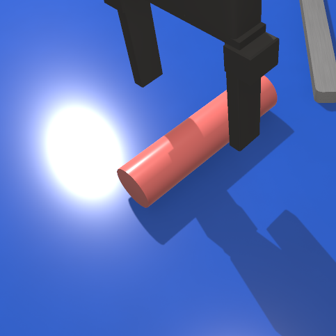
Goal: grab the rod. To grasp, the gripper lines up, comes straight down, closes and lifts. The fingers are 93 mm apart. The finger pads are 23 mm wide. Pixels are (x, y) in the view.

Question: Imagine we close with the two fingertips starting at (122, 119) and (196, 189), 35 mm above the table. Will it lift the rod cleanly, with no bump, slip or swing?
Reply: No
